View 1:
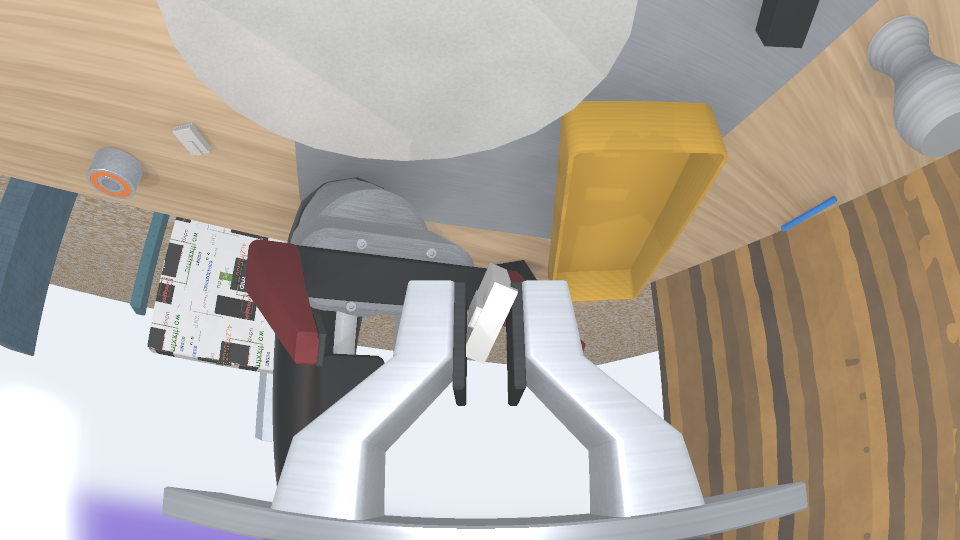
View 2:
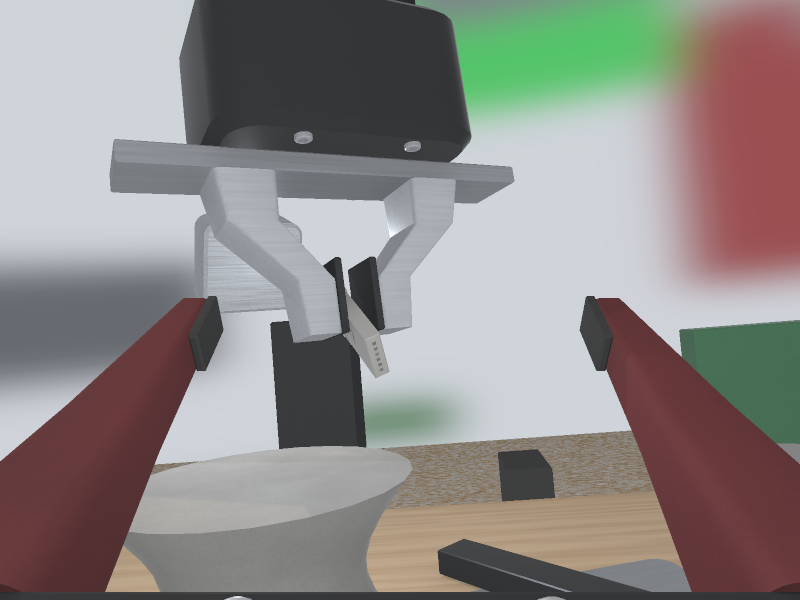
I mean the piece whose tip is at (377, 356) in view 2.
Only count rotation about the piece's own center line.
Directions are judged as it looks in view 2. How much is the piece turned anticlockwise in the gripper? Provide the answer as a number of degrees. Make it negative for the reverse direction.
23
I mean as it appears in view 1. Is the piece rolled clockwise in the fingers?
yes
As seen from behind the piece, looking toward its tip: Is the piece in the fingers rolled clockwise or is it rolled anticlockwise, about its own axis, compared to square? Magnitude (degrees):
23° clockwise
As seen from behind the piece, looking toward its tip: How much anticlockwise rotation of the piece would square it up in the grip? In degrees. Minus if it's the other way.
23
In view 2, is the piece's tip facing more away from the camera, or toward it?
toward
